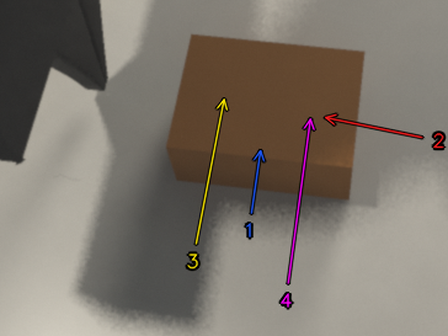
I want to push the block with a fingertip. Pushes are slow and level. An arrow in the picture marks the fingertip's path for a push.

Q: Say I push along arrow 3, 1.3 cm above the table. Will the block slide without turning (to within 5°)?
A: No.
